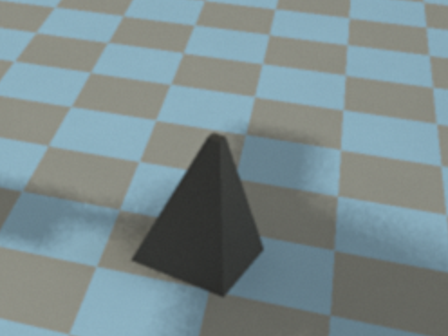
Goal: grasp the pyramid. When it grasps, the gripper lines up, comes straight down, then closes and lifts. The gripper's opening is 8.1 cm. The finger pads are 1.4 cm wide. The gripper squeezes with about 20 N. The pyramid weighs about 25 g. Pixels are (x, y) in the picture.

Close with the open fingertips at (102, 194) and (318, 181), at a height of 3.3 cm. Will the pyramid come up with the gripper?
Yes.
